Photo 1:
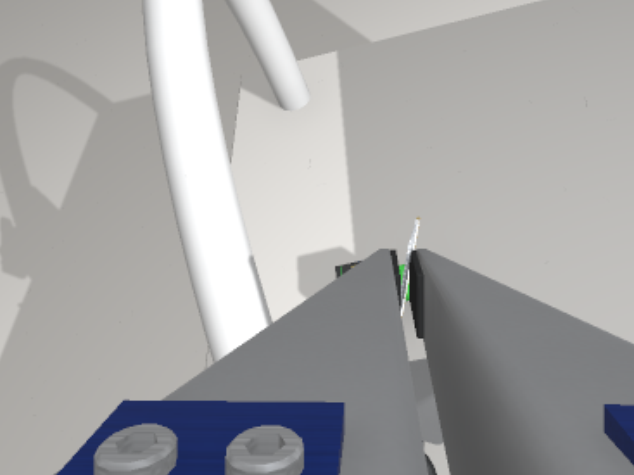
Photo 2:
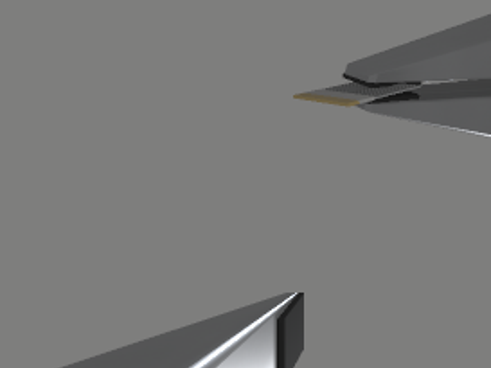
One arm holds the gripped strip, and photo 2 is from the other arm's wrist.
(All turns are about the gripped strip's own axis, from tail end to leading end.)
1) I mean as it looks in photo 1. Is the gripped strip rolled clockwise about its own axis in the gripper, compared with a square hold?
Yes
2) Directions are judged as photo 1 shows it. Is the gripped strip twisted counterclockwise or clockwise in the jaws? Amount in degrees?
Clockwise, 11 degrees
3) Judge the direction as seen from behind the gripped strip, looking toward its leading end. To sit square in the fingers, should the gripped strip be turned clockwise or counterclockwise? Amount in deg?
Counterclockwise, 11 degrees
